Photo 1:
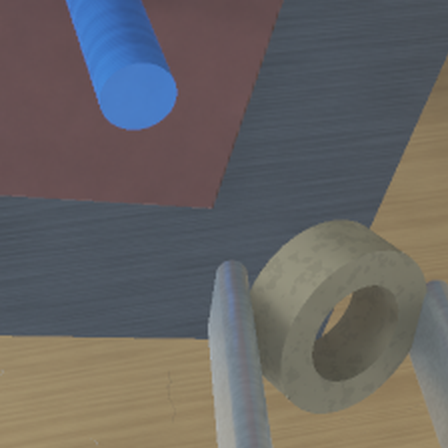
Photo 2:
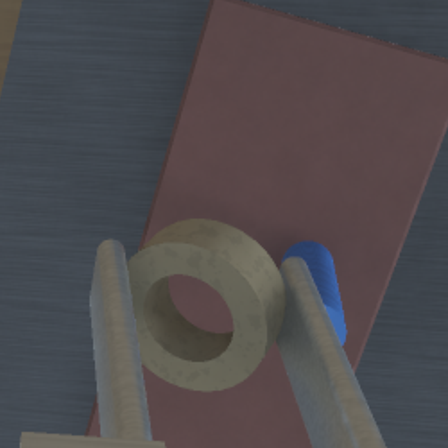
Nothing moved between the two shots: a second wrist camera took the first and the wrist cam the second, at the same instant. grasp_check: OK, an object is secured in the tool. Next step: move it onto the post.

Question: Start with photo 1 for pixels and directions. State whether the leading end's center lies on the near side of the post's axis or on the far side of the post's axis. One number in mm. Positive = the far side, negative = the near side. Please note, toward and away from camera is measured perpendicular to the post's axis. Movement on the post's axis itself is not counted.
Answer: 20.7
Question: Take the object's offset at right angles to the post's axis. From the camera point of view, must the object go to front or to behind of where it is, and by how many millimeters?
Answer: To front, 20.7 mm
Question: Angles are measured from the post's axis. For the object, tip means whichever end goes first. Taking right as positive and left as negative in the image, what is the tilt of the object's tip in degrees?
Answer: -20.6°
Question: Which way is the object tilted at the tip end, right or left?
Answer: Left
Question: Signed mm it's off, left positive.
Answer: -11.0 mm
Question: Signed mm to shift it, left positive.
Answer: 11.0 mm
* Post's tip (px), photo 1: [138, 97]
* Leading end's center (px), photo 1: [313, 300]
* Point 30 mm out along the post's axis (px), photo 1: [191, 242]
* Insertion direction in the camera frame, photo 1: [-0.26, -0.66, 0.70]
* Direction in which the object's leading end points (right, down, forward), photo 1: [-0.56, -0.46, 0.69]
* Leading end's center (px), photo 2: [211, 291]
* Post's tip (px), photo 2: [315, 332]
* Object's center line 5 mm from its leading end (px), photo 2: [198, 306]
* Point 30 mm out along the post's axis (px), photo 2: [324, 407]
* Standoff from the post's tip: 26.9 mm
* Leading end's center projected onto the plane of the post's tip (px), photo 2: [219, 239]
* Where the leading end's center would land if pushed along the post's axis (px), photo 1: [256, 174]
